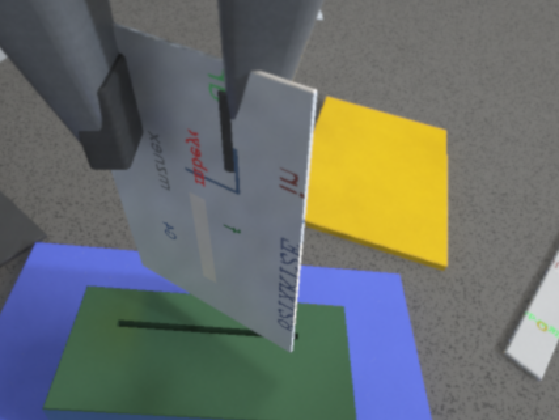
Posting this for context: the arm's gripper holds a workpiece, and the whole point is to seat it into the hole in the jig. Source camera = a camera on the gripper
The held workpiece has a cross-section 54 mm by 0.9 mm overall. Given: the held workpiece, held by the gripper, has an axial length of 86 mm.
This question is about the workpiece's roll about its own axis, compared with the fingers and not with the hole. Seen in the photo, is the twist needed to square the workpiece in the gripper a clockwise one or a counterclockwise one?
It's a counterclockwise twist.
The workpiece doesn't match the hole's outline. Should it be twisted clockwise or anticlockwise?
anticlockwise
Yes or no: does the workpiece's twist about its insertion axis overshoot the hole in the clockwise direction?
Yes
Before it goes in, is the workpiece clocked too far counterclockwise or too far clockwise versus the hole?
clockwise
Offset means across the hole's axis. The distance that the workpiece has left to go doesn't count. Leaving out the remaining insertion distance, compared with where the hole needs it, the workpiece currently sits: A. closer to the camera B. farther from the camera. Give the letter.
B
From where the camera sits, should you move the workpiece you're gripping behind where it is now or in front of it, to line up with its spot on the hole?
In front
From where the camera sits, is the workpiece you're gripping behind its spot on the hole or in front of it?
Behind
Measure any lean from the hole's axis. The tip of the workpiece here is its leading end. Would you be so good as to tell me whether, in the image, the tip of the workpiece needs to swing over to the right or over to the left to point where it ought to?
It needs to swing 6.9° over to the left.
